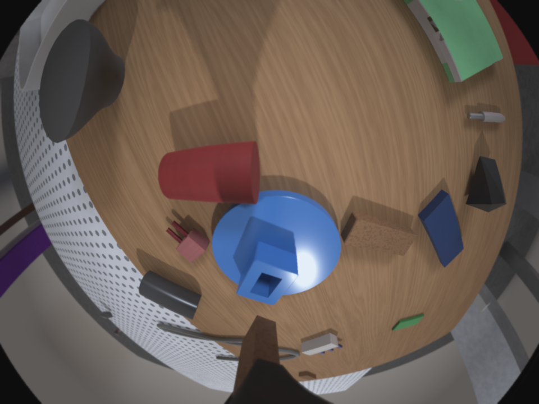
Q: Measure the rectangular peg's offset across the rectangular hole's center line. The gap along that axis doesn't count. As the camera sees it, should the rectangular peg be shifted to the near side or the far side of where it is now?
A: the near side
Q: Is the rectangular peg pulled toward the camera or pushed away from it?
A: pushed
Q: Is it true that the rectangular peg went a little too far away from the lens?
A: Yes
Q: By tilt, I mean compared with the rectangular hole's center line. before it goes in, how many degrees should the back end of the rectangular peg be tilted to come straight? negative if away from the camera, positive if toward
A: -30°
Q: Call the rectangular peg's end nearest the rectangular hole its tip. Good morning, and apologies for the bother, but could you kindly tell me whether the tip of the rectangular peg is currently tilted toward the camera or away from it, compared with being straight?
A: Away
